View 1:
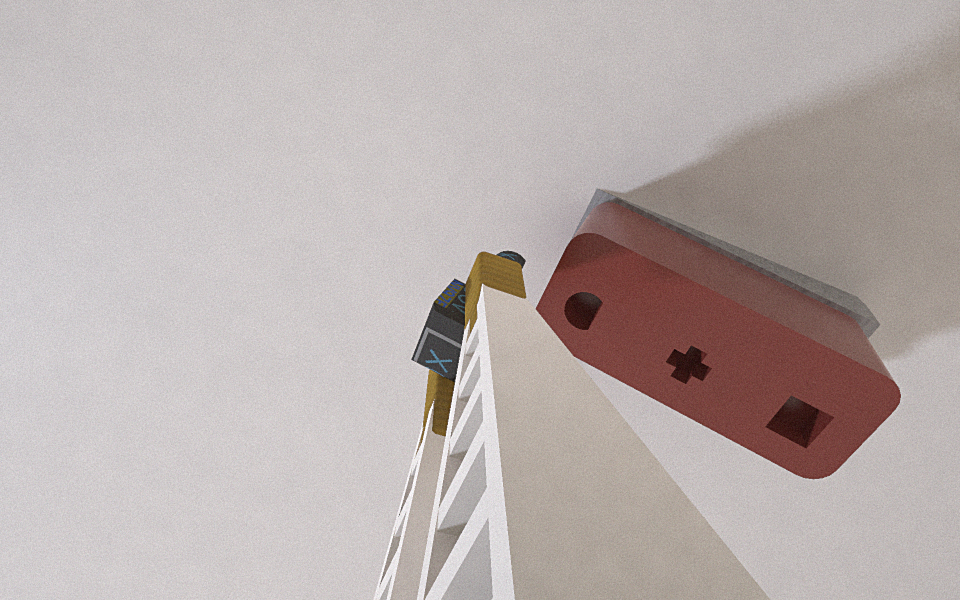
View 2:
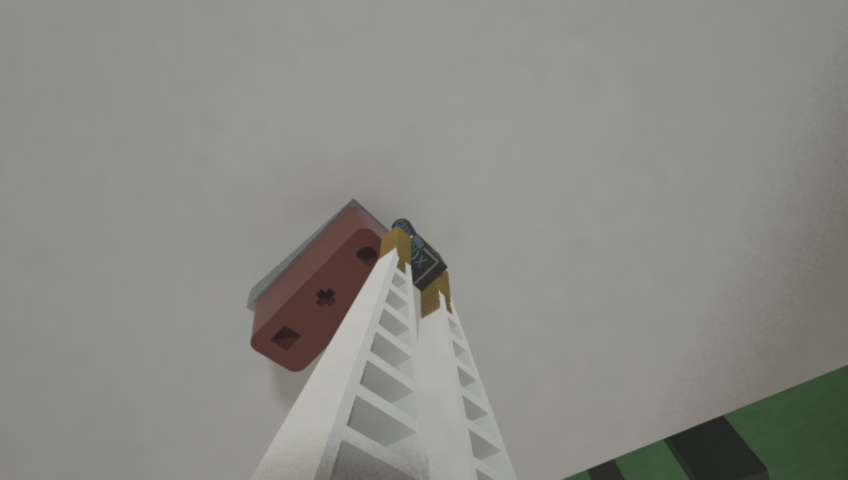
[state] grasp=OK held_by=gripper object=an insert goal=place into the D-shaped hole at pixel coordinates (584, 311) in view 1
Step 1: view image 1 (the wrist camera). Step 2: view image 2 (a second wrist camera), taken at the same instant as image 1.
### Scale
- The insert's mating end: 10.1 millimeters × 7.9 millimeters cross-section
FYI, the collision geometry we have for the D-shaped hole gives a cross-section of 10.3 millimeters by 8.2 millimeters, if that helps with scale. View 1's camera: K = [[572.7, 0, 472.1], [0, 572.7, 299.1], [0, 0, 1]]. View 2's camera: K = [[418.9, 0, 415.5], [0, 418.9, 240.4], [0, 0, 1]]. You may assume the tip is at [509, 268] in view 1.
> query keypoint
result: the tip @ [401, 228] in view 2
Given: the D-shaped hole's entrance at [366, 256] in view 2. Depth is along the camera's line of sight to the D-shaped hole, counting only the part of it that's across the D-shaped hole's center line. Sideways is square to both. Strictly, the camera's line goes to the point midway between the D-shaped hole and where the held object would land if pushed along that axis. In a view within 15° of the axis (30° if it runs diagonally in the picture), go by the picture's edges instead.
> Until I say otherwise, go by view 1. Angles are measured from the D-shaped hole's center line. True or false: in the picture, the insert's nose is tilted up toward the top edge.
True
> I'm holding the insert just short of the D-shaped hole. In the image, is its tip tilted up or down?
Up
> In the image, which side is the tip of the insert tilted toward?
Left
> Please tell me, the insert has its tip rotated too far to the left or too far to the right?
Too far to the left.
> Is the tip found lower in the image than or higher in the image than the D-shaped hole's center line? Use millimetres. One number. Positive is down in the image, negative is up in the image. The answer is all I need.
-9.5
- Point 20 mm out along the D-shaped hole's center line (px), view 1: [569, 345]
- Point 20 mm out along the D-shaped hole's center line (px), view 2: [374, 275]
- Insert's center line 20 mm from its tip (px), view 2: [410, 245]
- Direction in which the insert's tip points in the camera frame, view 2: [-0.22, -0.39, 0.89]
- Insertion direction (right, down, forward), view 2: [-0.27, -0.36, 0.89]
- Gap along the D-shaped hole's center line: 1.7 mm
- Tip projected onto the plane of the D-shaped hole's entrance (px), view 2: [400, 227]
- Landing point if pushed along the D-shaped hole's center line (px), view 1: [511, 266]
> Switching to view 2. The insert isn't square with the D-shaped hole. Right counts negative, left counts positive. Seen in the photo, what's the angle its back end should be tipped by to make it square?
-3°
